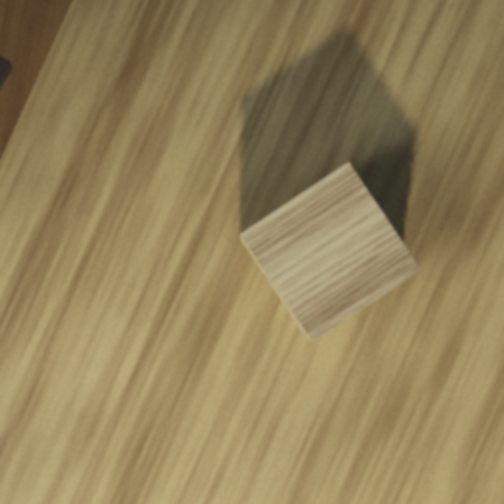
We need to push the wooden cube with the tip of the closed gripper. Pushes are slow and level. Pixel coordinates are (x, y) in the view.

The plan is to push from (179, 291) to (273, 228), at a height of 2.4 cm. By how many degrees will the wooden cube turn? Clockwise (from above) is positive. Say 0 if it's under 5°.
37
